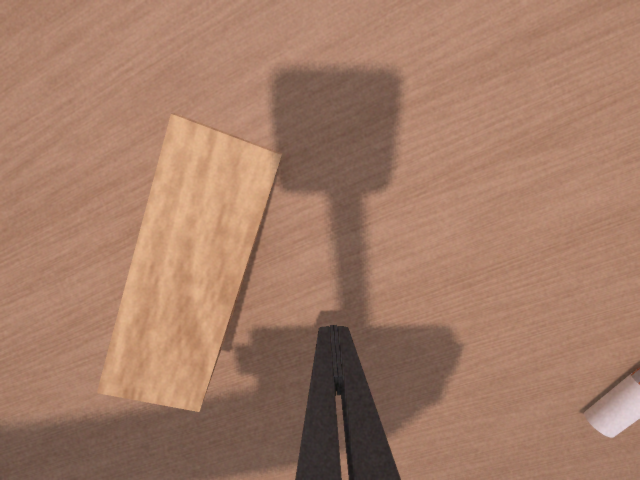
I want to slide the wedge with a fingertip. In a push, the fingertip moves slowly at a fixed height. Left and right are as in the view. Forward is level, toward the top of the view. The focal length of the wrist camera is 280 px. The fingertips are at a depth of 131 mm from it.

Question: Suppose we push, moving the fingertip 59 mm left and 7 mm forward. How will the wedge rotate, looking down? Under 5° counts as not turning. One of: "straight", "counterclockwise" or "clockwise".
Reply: clockwise

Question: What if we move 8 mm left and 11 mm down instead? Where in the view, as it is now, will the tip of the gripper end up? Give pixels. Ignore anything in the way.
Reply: (314, 316)
